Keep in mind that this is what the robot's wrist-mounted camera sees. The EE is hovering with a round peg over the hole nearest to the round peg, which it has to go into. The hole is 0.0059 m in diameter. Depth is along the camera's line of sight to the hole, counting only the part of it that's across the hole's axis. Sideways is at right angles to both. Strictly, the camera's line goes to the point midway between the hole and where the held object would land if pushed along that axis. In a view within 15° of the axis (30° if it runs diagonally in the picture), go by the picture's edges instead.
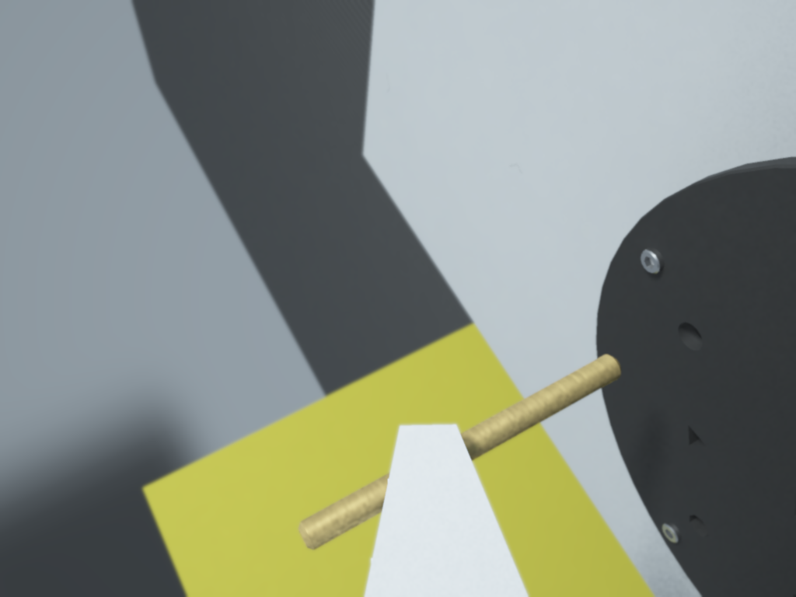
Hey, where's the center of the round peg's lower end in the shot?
[614, 364]

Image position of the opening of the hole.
[690, 336]

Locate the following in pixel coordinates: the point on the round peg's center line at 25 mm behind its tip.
[502, 427]

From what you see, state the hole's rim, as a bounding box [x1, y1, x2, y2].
[678, 322, 702, 350]

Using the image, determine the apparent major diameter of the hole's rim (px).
32

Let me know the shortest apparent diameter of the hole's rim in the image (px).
19

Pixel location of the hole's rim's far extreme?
[682, 340]

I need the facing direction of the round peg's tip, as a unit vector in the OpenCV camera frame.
[0.87, -0.40, 0.30]

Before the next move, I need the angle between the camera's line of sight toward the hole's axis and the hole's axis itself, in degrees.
54

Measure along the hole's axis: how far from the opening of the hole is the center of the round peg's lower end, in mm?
17.4 mm

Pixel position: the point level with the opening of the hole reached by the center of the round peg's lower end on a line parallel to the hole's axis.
[685, 325]
